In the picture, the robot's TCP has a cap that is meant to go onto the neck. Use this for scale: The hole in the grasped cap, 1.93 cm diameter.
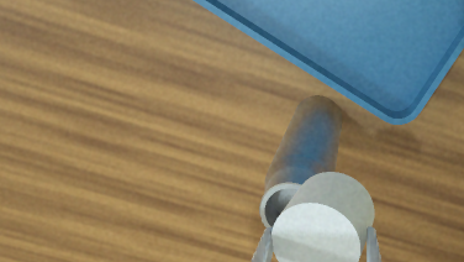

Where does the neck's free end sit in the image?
x=290, y=212
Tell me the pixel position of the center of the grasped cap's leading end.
x=334, y=209
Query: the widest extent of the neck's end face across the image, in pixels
64 px
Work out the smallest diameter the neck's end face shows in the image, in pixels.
57 px
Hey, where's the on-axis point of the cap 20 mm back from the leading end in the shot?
x=315, y=244
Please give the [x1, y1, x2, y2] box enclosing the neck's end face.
[259, 182, 322, 241]
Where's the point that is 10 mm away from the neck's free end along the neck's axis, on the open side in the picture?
x=286, y=228
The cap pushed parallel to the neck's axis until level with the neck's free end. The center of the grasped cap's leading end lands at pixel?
x=335, y=203
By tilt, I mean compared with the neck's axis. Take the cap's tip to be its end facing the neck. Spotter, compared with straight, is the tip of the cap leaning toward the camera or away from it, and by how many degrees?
Toward the camera, 3°
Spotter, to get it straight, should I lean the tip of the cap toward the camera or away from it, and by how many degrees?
Away from the camera, 3°
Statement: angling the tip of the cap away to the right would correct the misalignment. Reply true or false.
false
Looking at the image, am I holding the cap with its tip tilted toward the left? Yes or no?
No
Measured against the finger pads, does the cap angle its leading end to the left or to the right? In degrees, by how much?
right, 10°
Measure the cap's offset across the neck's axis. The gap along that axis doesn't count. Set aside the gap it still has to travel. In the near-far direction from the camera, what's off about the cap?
It's too near the camera.
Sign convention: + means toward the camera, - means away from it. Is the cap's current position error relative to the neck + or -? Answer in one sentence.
The error is +.
